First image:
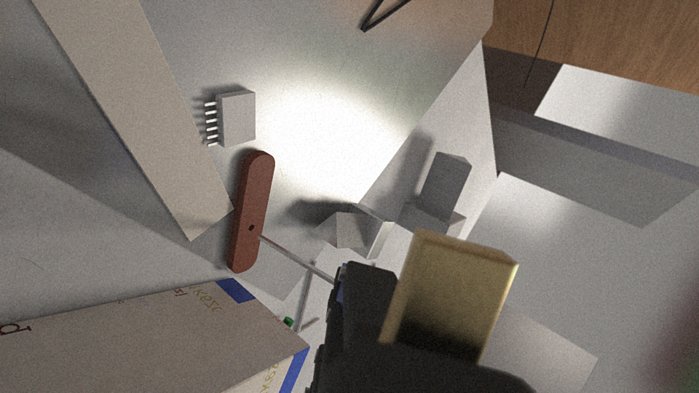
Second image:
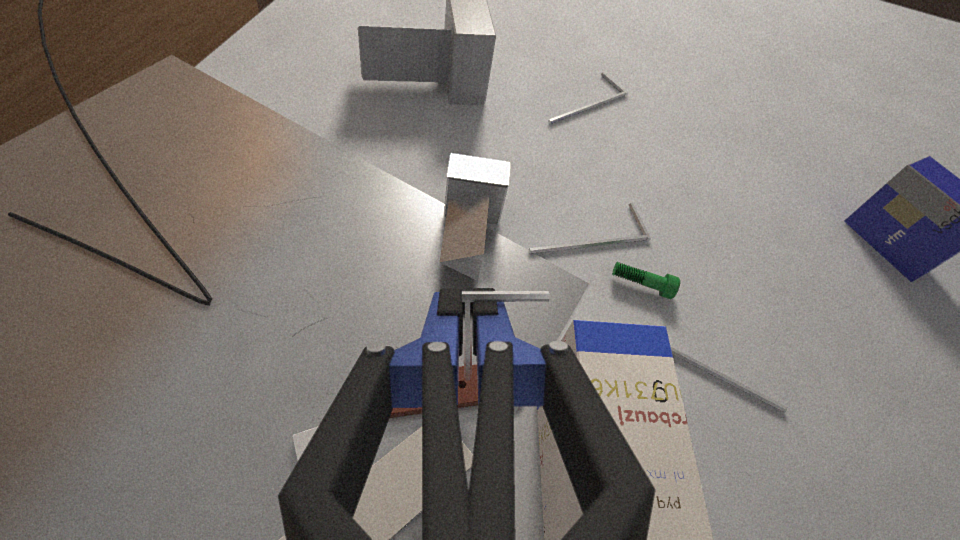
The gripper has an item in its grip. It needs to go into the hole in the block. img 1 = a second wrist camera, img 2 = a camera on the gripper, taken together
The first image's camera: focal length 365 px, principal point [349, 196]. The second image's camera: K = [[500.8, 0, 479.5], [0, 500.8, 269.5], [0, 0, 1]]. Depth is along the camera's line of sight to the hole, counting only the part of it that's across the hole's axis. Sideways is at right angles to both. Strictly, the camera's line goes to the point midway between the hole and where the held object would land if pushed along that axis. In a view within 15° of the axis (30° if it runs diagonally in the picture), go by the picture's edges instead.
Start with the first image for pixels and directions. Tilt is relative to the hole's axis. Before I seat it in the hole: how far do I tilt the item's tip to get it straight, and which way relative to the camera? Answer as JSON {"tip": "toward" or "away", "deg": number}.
{"tip": "toward", "deg": 5}

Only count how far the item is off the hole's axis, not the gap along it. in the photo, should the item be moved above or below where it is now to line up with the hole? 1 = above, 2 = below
1

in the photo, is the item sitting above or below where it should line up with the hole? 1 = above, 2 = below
2

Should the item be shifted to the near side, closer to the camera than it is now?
Yes

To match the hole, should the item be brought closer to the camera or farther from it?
Closer

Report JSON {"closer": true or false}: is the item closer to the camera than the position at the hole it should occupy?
{"closer": false}

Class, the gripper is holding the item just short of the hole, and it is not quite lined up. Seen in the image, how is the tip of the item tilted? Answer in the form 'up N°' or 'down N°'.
down 4°

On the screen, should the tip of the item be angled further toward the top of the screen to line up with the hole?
Yes

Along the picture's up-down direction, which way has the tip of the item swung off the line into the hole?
Downward
